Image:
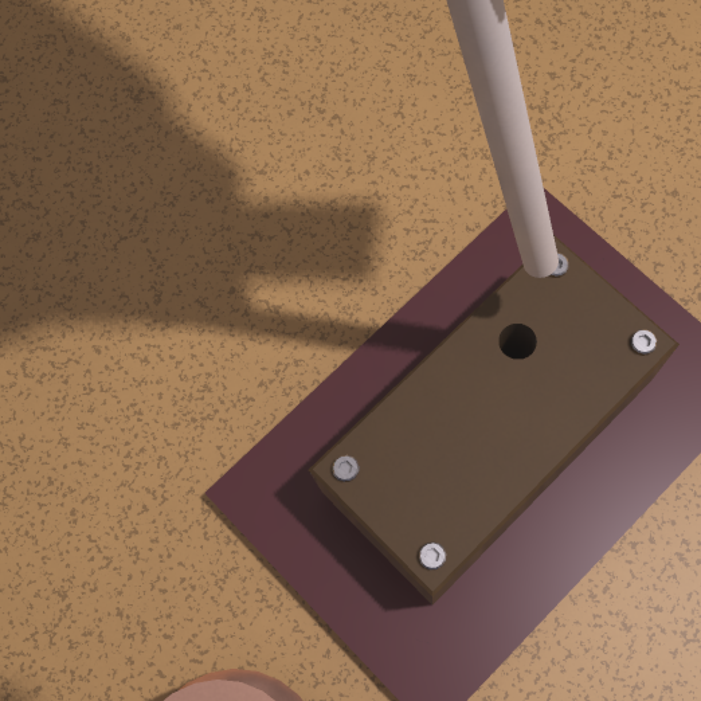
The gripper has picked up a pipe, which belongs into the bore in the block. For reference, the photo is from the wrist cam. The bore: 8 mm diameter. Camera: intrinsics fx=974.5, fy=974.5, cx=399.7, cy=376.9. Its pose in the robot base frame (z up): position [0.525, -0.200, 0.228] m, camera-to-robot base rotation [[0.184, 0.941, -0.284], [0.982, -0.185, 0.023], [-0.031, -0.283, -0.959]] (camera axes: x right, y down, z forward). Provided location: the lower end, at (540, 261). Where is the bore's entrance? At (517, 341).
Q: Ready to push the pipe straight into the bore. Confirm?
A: Not yet. Swing the pipe's rear end 13° right, pivoting on its lower end. Move the pipe 8 mm to the near side. Then guide it straight in.
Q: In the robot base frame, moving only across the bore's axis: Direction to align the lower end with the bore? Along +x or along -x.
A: +x
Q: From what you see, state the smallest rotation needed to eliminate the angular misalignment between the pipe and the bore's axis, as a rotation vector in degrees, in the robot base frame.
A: [-11, 6, 0]
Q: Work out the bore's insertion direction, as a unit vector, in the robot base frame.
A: [0.00, 0.00, -1.00]
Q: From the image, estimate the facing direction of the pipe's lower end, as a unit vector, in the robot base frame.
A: [0.10, 0.20, -0.98]
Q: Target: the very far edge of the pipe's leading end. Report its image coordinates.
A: (545, 246)
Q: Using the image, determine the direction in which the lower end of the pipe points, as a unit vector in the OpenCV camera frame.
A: [0.24, 0.33, 0.91]
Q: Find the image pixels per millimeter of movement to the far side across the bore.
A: 4.5
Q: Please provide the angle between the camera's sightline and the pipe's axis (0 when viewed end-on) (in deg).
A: 27°
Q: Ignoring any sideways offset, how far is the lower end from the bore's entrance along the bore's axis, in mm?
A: 24 mm
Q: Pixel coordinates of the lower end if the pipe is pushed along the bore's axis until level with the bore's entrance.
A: (528, 306)
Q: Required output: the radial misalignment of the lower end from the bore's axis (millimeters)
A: 8 mm
